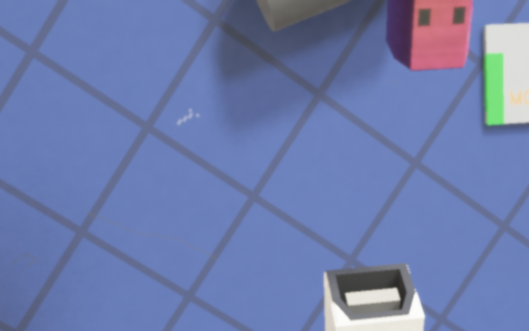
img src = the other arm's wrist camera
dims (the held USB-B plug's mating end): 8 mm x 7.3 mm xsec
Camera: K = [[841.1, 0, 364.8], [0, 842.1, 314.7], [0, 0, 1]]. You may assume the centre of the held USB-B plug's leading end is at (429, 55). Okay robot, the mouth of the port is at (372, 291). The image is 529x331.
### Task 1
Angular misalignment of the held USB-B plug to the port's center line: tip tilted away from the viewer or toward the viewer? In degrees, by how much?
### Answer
Toward, 0.5°
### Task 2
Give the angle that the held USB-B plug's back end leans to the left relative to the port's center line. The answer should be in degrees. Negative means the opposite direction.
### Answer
+0.1
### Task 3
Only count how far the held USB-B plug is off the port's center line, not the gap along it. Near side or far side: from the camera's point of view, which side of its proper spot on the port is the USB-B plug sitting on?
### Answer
Far side
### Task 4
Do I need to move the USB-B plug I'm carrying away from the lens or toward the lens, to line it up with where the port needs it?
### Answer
I need to move it toward the lens.
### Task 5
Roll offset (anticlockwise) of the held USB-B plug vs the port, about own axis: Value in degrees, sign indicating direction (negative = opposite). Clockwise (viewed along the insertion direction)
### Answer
+0.2
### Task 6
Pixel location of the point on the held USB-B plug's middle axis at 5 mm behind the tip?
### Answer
(432, 8)
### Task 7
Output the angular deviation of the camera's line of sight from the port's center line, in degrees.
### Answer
48.9°
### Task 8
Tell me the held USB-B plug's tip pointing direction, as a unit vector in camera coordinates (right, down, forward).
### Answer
[-0.02, 0.74, 0.67]
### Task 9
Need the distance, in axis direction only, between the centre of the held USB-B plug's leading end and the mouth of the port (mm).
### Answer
28 mm
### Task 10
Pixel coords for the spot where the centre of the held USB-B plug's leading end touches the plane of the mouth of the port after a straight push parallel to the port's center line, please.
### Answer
(413, 257)
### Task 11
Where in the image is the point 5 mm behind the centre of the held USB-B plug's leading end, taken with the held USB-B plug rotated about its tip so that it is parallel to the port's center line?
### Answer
(432, 8)
